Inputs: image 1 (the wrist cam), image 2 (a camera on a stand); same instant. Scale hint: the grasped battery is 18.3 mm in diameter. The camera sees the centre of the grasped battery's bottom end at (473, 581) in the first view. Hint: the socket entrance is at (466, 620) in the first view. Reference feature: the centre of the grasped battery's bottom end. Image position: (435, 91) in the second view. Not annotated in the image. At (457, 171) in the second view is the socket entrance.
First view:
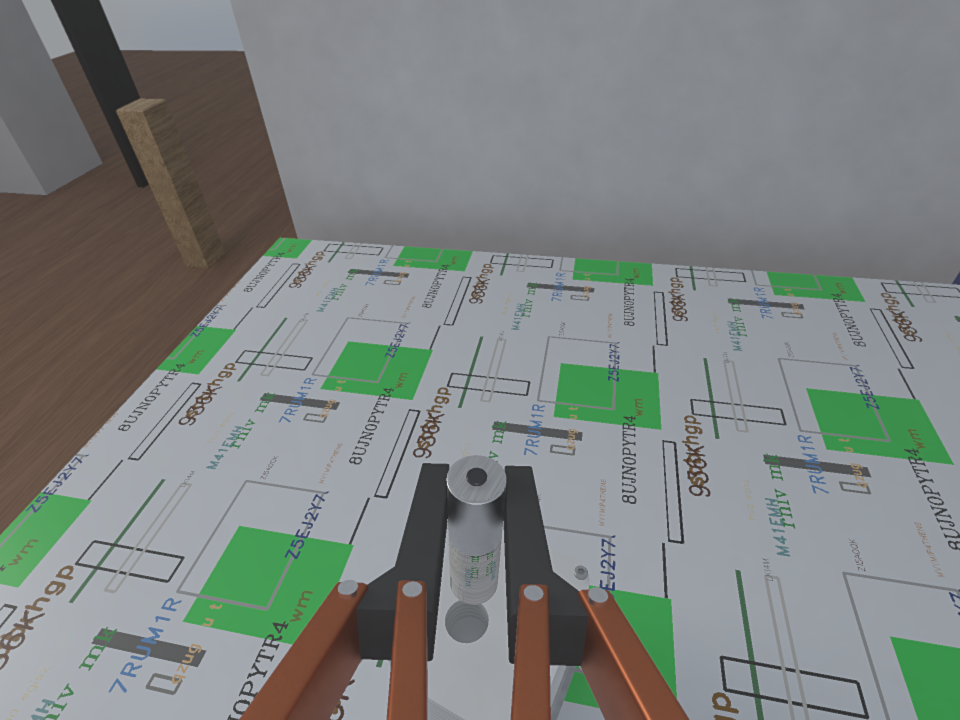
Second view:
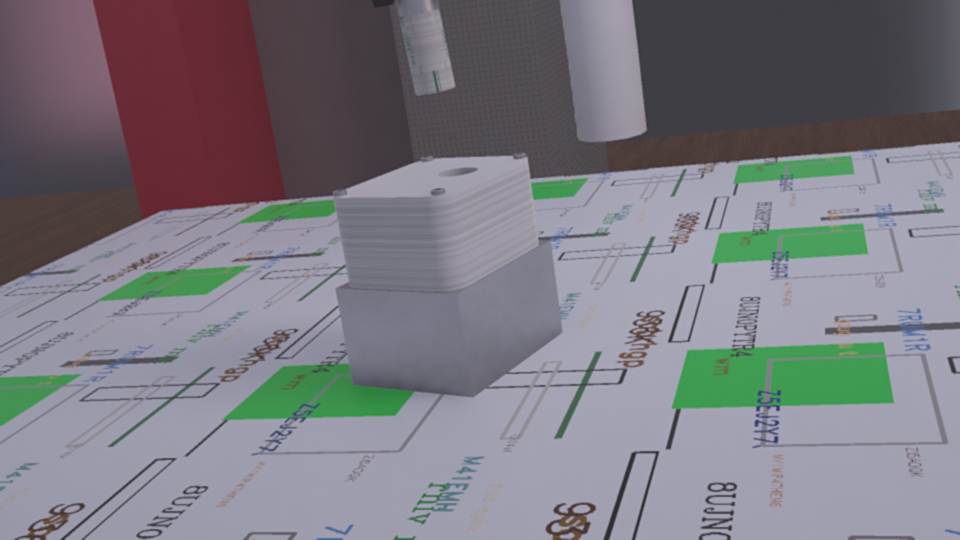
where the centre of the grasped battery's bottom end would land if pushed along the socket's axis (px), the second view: (448, 172)
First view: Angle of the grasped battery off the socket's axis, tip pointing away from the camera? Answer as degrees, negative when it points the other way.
1
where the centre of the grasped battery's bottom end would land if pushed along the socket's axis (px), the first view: (477, 624)
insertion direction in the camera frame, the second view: [0.14, 0.95, 0.27]
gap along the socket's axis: 38 mm
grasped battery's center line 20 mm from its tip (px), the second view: (426, 47)
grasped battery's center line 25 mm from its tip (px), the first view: (474, 547)
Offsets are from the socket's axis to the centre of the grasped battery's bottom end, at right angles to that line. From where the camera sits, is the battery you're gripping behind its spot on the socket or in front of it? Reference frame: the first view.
In front
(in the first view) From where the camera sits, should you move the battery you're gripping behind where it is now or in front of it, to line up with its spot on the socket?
Behind
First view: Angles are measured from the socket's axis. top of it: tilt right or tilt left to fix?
left
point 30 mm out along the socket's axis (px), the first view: (462, 586)
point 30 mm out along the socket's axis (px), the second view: (448, 107)
